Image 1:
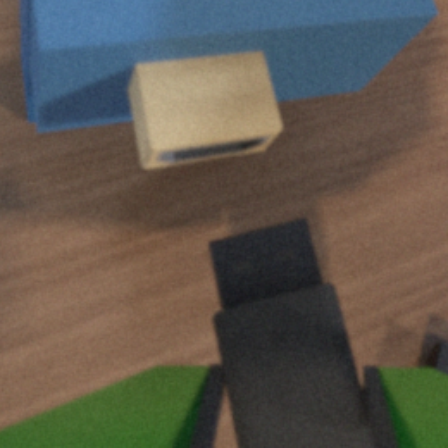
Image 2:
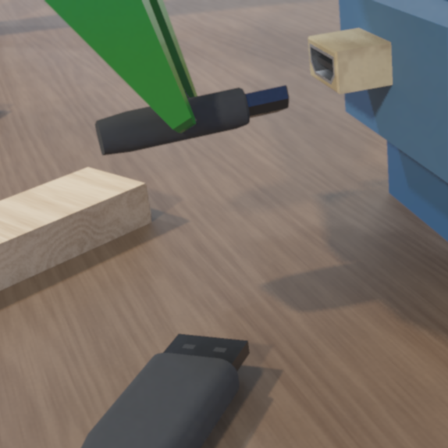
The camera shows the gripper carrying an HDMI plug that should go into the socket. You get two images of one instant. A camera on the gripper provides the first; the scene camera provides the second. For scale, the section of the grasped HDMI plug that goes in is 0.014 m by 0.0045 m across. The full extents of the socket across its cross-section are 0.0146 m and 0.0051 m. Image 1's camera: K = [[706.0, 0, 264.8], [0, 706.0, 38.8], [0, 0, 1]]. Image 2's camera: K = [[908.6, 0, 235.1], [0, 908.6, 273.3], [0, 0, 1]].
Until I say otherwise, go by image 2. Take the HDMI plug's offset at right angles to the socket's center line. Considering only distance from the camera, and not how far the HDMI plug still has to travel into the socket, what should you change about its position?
Move it farther from the camera
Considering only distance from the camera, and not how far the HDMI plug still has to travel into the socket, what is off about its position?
It is too close to the camera
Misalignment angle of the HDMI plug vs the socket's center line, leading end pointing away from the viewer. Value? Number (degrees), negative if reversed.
0
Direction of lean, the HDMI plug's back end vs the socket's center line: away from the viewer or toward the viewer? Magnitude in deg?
0°
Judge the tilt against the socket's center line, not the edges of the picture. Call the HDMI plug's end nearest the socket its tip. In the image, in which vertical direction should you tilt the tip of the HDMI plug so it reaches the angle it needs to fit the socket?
Down
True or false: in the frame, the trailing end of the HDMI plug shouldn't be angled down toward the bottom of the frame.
True
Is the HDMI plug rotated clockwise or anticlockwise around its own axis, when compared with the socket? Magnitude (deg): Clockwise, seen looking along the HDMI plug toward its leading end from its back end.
anticlockwise, 19°
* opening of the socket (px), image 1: (212, 150)
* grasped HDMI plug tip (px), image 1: (257, 230)
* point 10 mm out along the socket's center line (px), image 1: (228, 221)
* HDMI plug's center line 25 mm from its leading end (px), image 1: (302, 427)
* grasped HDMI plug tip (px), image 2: (281, 99)
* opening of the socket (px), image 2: (322, 64)
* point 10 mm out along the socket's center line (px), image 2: (277, 72)
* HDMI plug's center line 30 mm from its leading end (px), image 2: (142, 129)
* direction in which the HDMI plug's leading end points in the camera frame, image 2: [0.96, -0.24, 0.16]
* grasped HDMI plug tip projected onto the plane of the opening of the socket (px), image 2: (331, 90)
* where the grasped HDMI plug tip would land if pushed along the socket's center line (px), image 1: (239, 154)
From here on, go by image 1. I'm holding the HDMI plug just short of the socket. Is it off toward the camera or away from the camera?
It's off away from the camera.
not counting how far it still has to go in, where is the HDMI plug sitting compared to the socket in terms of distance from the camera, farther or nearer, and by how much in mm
farther, 5.8 mm
